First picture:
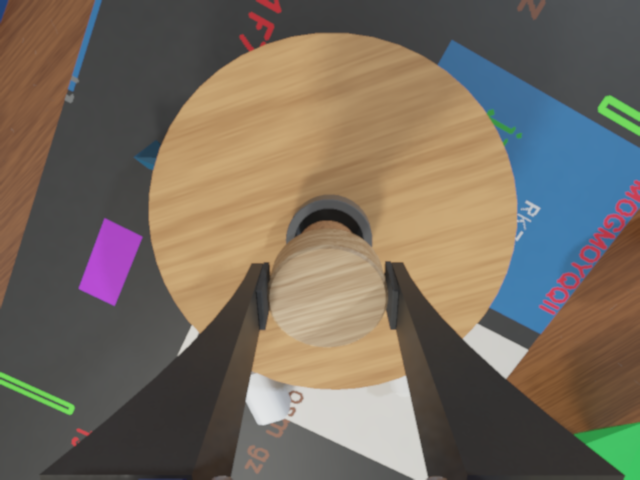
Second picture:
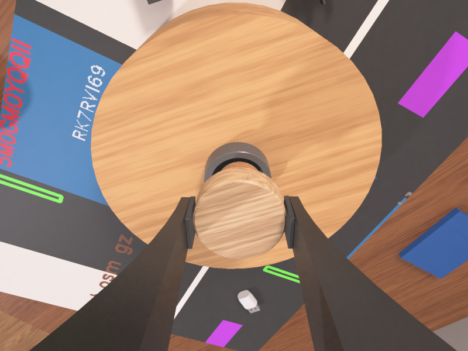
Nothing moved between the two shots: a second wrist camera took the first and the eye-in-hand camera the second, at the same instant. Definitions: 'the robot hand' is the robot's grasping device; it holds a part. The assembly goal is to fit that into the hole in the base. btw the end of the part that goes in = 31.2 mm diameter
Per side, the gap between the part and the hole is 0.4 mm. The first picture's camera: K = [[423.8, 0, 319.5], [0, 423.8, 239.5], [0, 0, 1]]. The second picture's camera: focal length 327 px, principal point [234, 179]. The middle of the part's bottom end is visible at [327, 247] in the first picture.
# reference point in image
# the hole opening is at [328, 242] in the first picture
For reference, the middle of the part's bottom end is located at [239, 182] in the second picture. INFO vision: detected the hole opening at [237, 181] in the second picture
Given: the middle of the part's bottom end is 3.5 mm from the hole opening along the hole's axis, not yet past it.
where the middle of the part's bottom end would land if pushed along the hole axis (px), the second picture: [239, 179]
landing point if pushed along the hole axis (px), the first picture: [327, 245]
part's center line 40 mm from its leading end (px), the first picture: [327, 295]
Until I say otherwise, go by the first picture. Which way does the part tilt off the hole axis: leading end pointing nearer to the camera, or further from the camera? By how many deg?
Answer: nearer, 8°
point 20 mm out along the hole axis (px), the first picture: [327, 256]
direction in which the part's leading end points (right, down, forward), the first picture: [0.01, -0.42, 0.91]
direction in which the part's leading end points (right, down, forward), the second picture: [0.01, -0.42, 0.91]
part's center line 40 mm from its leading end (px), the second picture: [239, 219]
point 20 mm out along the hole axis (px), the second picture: [239, 201]
